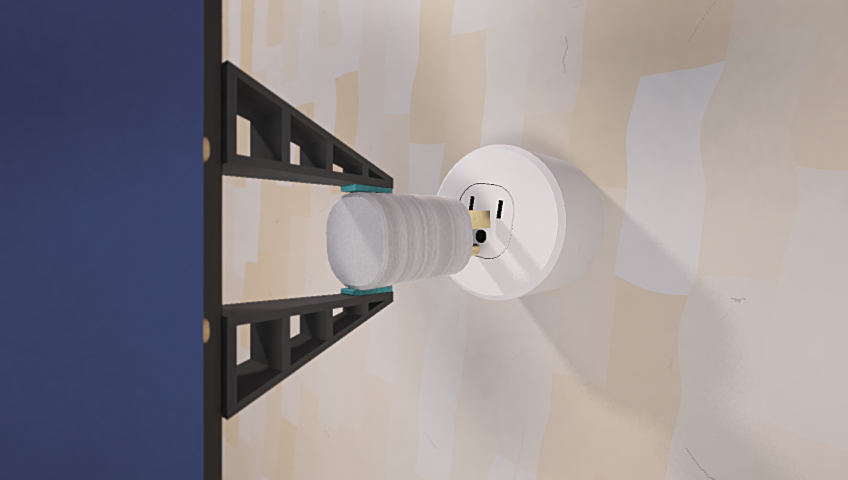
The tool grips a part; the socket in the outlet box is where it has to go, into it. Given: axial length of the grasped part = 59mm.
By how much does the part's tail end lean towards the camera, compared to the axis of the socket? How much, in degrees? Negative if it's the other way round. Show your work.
If it were straight, the part would be seen about 35° from end-on
It's seen about 34° from end-on
Its tail end leans 35 - 34 = 1° closer to the camera, so its tip points farther from the camera
Final answer: 1
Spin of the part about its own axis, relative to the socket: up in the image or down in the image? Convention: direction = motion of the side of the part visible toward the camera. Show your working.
Across its tip, its midline runs from (474, 211) to (475, 255)
Matched to the socket, that would run from (477, 211) to (472, 255)
So it's rolled about 11° up in the image
Final answer: Up
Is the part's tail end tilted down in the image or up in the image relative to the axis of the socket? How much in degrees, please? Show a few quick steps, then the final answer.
Tip at (474, 233)
50 mm back along its center line: (376, 239)
If it were straight, that would be at (374, 234)
The difference has a component of 5.7 px down in the image
At about 3.47 px/mm, that's 5.7 / 3.47 = 1.6 mm
Its tail end leans asin(1.6 / 50) = 2° that way, so its tip points up in the image
Final answer: Down, 2°
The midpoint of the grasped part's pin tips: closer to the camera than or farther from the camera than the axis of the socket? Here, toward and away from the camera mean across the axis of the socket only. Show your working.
Tip at (474, 233), socket at (483, 220)
Gap along the axis ≈ 1.8 mm
Pushed straight in, it lands at (477, 233)
Its miss has a component of 5.4 px farther from the camera
Scale that way ≈ 2.22 px/mm
Offset = 5.4 / 2.22 = 2.4 mm
Final answer: Farther
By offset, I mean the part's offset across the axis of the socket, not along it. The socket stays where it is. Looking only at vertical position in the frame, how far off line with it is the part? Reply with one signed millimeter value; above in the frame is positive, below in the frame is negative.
-4.9 mm
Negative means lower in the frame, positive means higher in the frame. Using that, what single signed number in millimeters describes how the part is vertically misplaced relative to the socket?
-4.9 mm
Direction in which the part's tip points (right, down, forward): [0.66, -0.05, 0.75]
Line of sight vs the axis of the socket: 34°
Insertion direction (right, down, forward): [0.67, -0.01, 0.75]
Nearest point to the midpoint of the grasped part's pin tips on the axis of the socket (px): (480, 220)
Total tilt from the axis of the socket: 2°
